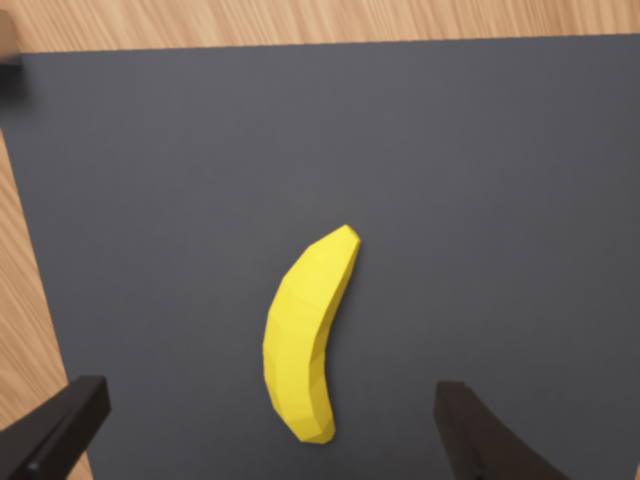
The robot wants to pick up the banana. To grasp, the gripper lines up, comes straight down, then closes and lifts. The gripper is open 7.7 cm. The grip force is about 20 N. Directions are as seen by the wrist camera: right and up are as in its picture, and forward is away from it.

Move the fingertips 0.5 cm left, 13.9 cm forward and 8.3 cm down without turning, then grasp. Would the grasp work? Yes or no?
No
